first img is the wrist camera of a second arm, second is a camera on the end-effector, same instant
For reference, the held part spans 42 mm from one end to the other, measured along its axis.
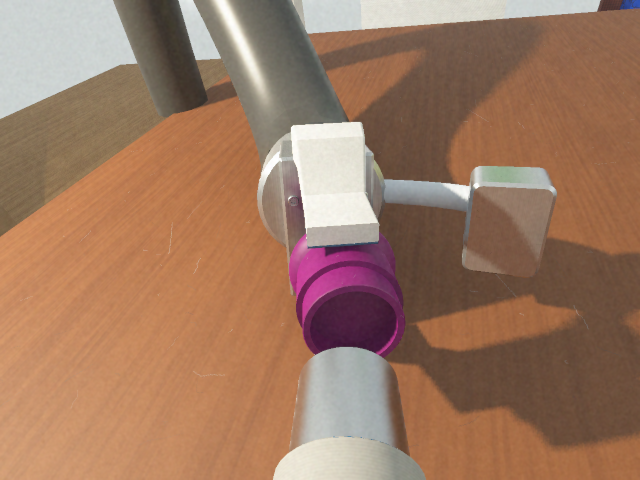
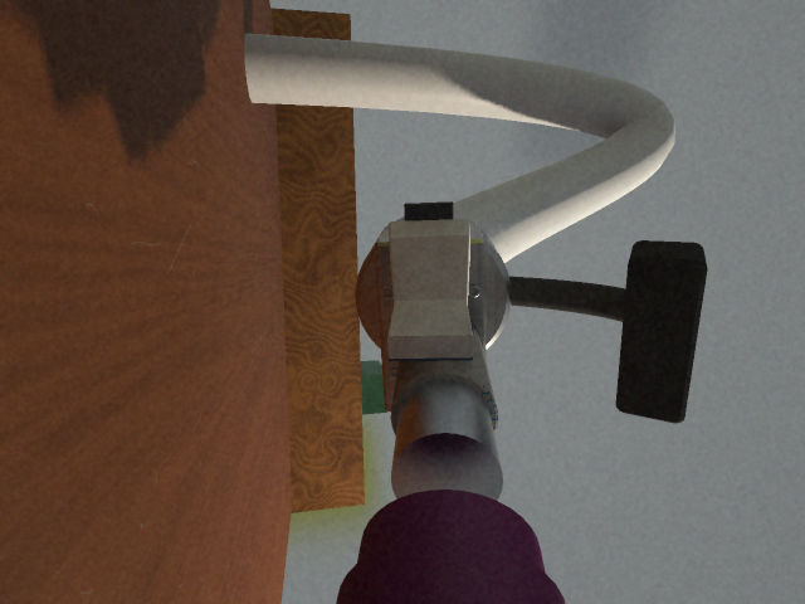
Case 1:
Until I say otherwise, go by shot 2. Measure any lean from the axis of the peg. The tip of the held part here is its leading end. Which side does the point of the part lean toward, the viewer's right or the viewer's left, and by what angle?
The viewer's right, 2°
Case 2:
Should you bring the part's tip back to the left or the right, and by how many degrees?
The left, 2°
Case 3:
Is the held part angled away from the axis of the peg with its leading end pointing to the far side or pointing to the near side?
Near side
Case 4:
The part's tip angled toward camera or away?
toward
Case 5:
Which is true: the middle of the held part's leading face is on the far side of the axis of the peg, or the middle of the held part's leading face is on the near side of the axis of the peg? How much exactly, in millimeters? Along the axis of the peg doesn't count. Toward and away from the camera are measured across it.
Near side, 2 mm
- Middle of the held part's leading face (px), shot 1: (354, 328)
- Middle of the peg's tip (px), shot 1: (347, 384)
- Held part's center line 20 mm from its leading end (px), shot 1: (346, 291)
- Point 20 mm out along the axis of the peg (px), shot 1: (347, 329)
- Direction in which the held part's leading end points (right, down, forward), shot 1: [0.05, 0.40, -0.92]
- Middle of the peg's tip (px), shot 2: (446, 480)
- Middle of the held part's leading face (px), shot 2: (449, 553)
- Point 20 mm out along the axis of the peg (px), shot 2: (449, 560)
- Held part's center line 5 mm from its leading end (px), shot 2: (449, 582)
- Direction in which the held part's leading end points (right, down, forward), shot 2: [0.09, -0.40, 0.91]
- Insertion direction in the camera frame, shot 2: [0.06, -0.30, 0.95]
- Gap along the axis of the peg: 20 mm
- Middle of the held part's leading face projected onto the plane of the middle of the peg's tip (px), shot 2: (446, 473)
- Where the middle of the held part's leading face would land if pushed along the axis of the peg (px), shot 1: (356, 384)
